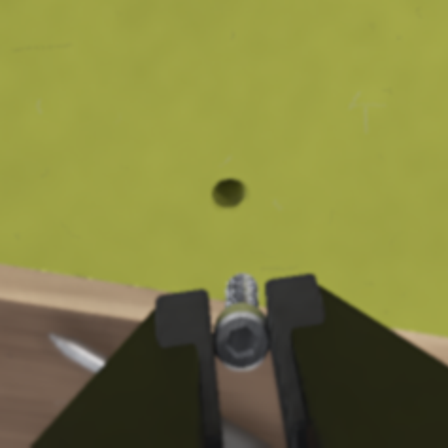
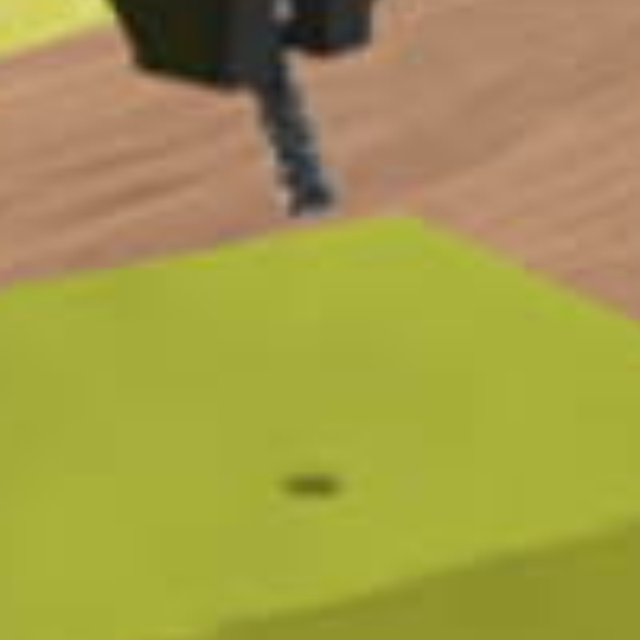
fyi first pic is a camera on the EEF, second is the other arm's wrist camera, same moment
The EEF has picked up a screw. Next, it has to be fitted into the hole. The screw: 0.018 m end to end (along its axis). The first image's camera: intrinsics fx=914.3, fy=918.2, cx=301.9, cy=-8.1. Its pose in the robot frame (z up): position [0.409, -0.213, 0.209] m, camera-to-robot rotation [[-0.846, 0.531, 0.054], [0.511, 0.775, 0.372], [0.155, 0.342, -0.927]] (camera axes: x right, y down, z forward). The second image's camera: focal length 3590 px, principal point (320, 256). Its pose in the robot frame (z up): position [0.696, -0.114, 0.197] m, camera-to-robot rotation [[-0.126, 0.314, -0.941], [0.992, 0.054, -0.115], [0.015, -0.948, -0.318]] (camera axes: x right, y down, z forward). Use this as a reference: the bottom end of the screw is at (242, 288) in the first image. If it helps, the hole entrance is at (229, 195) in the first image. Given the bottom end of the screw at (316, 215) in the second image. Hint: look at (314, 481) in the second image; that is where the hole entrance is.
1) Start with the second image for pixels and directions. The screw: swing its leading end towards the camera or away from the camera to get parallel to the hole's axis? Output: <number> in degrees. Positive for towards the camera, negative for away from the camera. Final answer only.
-9
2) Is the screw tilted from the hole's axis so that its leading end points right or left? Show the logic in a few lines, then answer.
Leading end at (316, 215)
10 mm back along its center line: (273, 89)
If it were straight, that would be at (318, 86)
The difference has a component of 44.2 px left
At about 13.43 px/mm, that's 44.2 / 13.43 = 3.3 mm
Its tail end leans asin(3.3 / 10) = 19° that way, so its leading end points right
=> right
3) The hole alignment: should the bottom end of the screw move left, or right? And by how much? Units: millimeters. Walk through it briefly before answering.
Leading end at (316, 215), hole at (314, 481)
Gap along the axis ≈ 21.6 mm
Pushed straight in, it lands at (311, 481)
Its miss has a component of 3.0 px left
Scale that way ≈ 12.99 px/mm
Offset = 3.0 / 12.99 = 0.2 mm
=> right, 0.2 mm
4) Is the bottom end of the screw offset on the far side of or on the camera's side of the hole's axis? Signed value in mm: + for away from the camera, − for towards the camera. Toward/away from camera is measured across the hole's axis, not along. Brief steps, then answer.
The second image: leading end at (316, 215), hole at (314, 481)
The first image: leading end at (242, 288), hole at (229, 195)
Let g be the gap along the axis, d the offset away from the second image's camera, and s the offset to the right in the second image
s ≈ -0.2 mm
In the second image it looks 20.0 mm out along the axis: 0.93 g + 0.38 d = 20.0
In the first image it looks -0.1 mm across the axis (right is positive): 0.84 d + 0.54 s = -0.1
Solving: g = 21.5 mm, d = 0.0 mm
=> 0.0
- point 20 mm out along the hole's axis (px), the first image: (242, 281)
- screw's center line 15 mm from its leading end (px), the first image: (241, 331)
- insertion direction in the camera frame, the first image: [-0.16, -0.34, 0.93]
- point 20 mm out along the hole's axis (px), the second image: (318, 235)
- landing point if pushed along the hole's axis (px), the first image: (228, 194)
